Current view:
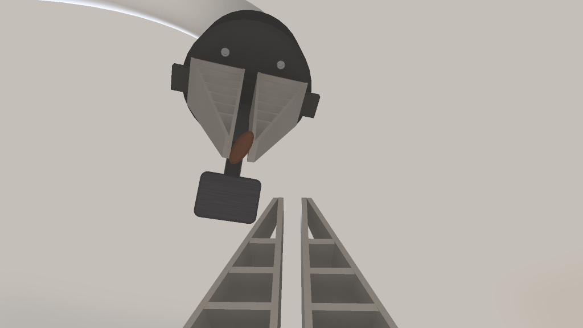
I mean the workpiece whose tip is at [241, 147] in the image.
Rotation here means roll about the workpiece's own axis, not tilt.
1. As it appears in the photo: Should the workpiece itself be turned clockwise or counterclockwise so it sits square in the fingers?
Counterclockwise
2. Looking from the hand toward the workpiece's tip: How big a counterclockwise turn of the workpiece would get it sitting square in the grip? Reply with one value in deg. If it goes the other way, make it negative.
-23
